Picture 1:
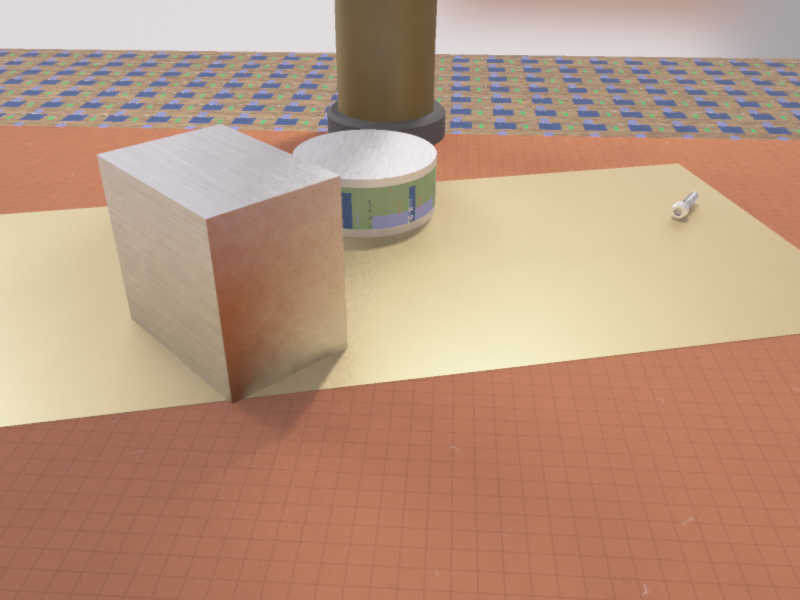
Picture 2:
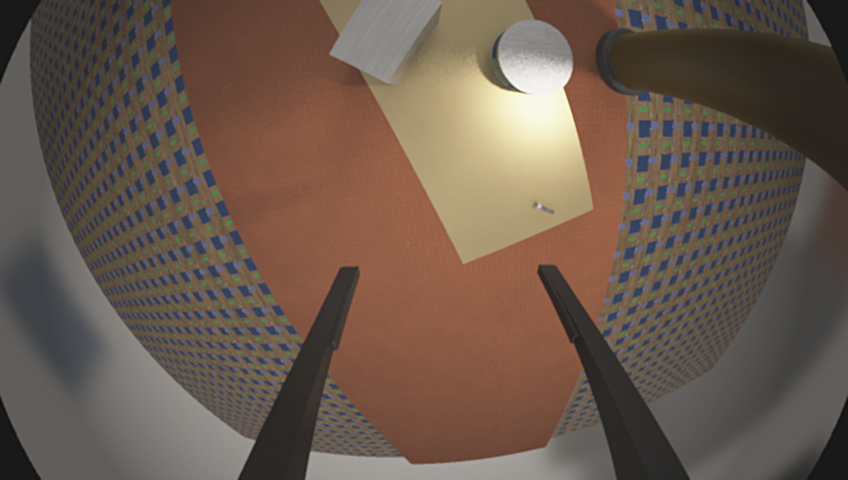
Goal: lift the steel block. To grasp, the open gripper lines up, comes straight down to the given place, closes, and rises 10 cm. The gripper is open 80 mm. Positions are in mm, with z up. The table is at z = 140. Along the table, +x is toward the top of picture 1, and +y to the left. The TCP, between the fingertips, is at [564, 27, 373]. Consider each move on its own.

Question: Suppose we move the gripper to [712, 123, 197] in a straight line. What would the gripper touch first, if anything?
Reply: Nothing

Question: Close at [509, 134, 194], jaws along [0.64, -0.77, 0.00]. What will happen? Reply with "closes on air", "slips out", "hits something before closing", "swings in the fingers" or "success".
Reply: closes on air

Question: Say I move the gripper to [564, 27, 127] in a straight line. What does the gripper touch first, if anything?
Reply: The table
